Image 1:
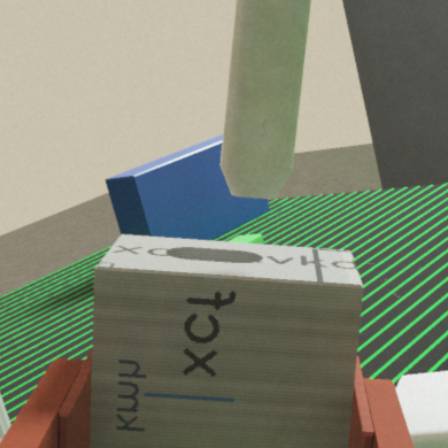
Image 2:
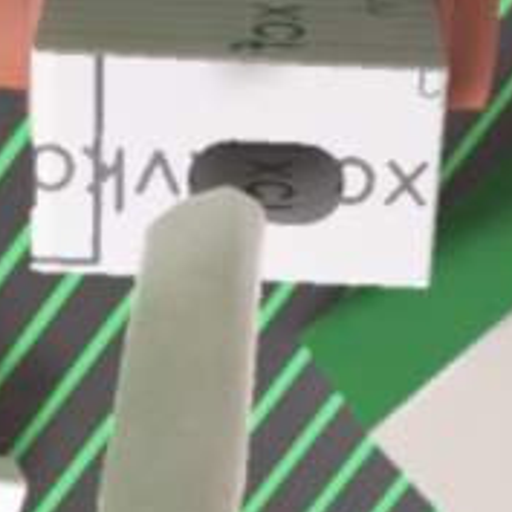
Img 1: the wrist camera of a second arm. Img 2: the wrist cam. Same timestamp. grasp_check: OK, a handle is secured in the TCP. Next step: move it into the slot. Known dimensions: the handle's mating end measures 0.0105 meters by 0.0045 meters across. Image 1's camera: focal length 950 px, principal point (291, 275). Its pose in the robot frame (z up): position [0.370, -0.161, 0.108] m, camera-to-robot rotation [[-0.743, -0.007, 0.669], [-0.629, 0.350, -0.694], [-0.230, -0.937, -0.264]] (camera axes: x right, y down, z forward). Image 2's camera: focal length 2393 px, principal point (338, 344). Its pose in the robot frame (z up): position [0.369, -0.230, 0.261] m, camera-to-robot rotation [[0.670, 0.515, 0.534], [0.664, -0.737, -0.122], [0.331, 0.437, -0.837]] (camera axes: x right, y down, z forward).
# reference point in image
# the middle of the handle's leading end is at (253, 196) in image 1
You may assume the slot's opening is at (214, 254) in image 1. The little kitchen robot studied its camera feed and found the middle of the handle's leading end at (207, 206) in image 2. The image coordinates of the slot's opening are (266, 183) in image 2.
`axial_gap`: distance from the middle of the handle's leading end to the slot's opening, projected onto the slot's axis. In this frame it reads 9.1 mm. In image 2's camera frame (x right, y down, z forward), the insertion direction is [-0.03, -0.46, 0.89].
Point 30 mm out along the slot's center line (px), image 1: (226, 39)
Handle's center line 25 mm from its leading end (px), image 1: (272, 12)
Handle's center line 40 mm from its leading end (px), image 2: (173, 473)
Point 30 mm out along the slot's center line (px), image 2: (267, 341)
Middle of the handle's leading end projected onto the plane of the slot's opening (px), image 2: (209, 163)
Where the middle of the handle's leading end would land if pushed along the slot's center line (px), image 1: (249, 259)

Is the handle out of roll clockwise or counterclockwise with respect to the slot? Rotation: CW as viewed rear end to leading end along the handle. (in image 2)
Counterclockwise

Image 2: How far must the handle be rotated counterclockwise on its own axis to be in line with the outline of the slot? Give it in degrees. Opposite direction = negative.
-23

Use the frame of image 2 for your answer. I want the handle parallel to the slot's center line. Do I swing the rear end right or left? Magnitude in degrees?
Right, 2°

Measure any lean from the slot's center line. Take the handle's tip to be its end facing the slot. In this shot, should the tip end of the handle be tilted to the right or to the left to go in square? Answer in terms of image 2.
It should be tilted to the left.

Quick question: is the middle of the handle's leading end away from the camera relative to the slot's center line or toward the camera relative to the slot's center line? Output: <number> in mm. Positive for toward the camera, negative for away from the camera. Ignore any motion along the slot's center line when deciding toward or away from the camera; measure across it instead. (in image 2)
1.7

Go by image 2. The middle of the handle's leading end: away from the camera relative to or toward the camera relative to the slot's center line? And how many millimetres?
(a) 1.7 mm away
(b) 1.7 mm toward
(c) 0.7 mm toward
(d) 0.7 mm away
b

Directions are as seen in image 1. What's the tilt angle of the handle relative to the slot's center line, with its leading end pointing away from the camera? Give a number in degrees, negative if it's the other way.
-3

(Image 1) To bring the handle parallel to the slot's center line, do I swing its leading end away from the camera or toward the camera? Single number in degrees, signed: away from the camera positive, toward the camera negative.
3
